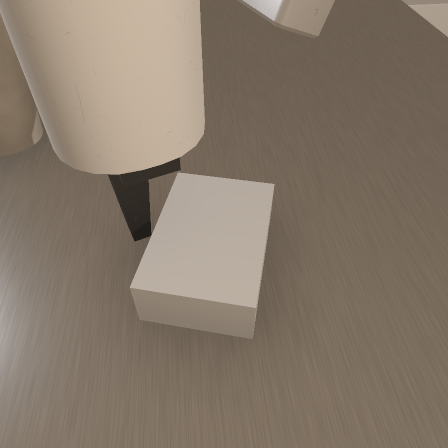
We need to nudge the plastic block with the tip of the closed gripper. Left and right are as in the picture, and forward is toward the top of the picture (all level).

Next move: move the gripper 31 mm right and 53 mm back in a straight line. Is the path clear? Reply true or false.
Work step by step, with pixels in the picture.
Path of the gripper's tip: (139, 232) to (190, 317)
Height above the table: 9 mm to 9 mm
After 9 mm, a finger hits the plastic block at (156, 225).
Answer: false
